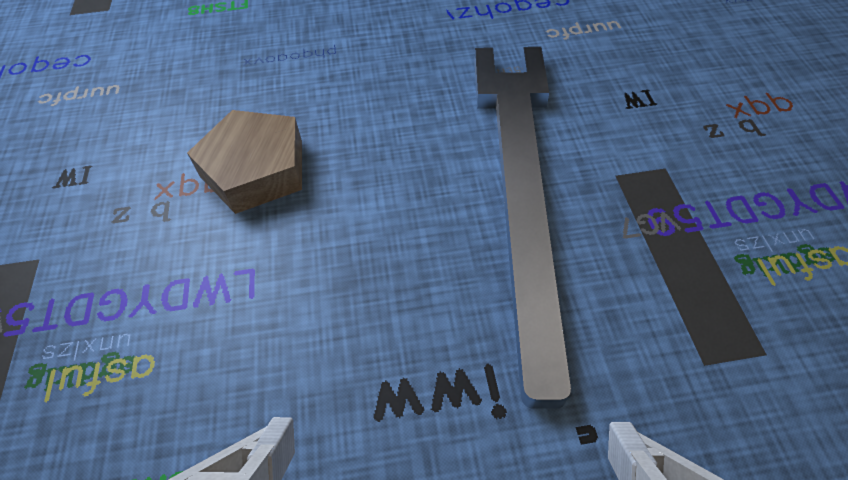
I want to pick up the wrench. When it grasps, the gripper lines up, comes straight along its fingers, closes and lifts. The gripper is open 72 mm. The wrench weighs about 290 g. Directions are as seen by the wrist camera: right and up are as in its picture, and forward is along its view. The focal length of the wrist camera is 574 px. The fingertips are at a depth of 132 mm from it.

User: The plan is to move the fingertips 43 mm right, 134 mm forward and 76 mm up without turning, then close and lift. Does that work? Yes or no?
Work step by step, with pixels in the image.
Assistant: Open fingertips: (452, 174) and (608, 174)
Their height above the table: 9 mm
Way in: clear.
The fingers overlap it by 4 mm from their tips.
Width at the pads: 16 mm
Once gripped, the pads press on it head-on.
Weight: about 290 g
Center of mass: (521, 176)
The pads can hold that.
Answer: Yes

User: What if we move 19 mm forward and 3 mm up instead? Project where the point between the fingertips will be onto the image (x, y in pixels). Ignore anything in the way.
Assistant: (446, 399)
